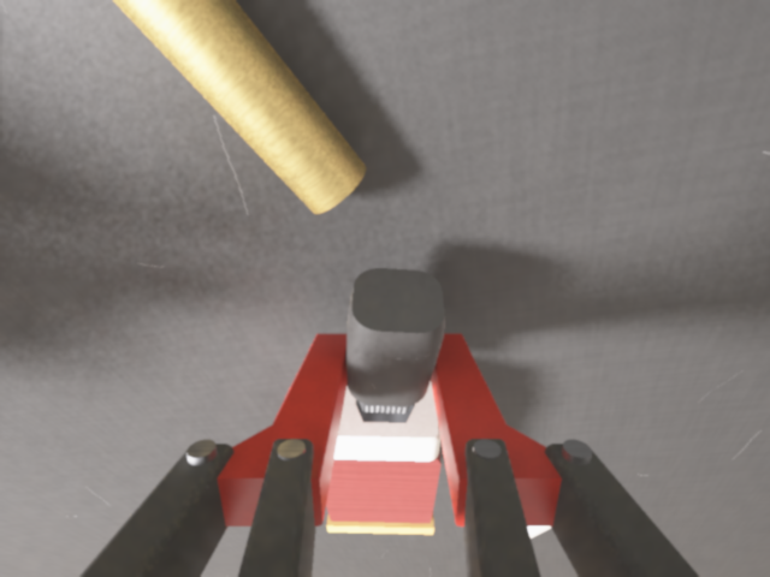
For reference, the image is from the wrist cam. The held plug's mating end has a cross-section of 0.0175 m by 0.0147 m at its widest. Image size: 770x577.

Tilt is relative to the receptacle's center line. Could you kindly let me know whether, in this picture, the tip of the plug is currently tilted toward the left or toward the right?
The tip is tilted toward the left.

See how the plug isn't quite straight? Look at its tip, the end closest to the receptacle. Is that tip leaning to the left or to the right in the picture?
Left

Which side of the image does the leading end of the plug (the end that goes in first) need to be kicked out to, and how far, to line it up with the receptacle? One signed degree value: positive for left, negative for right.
-4°

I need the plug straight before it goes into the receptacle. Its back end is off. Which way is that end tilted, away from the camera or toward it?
Toward the camera.

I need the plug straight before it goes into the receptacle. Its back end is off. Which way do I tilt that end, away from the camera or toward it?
Away from the camera.
